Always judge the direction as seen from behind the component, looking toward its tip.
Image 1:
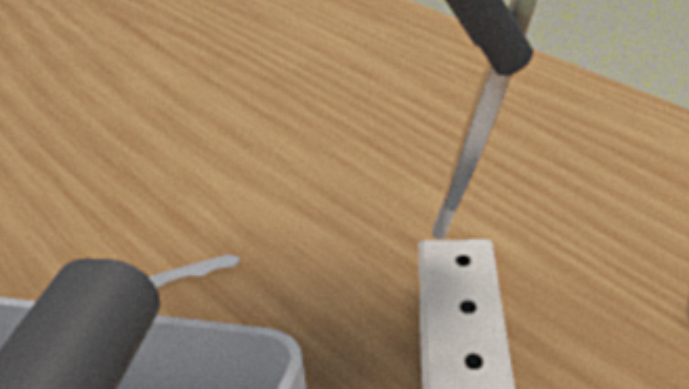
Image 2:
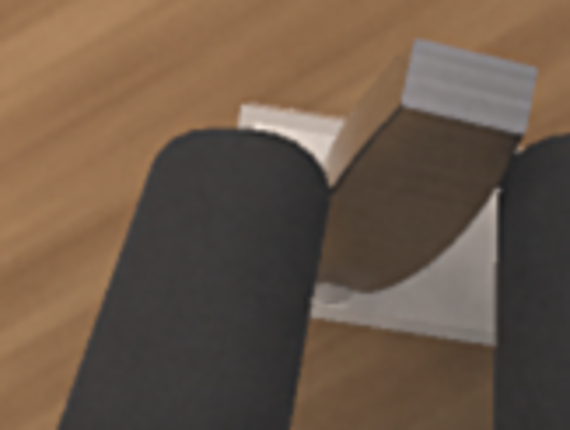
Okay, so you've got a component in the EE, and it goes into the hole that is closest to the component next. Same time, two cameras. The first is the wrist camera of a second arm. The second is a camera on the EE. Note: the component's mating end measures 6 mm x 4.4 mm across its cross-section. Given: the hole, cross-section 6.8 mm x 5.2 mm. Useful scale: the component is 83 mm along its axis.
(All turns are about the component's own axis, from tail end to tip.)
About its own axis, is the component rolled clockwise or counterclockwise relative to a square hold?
Clockwise
